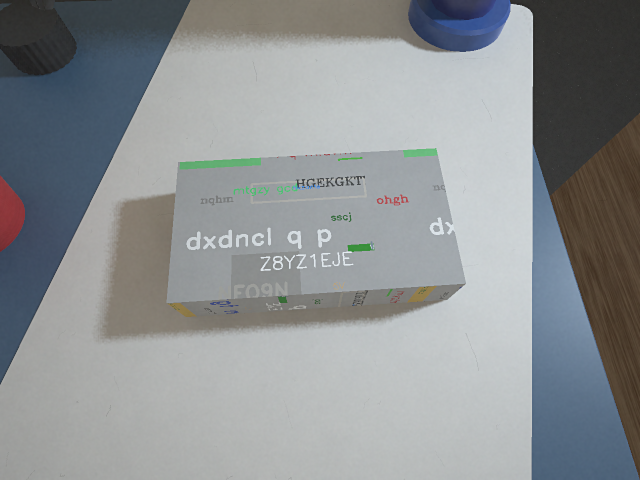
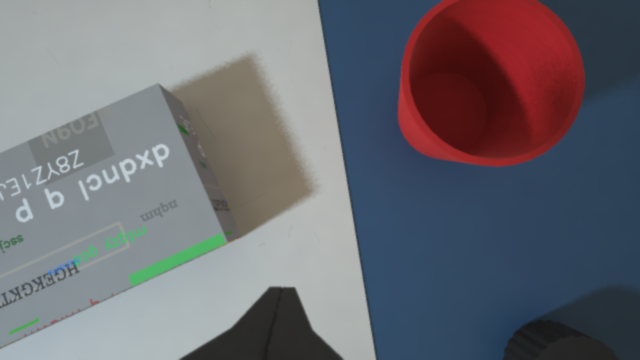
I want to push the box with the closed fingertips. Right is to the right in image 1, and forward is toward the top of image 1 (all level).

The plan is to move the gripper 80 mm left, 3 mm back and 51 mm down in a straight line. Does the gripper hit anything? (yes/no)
no
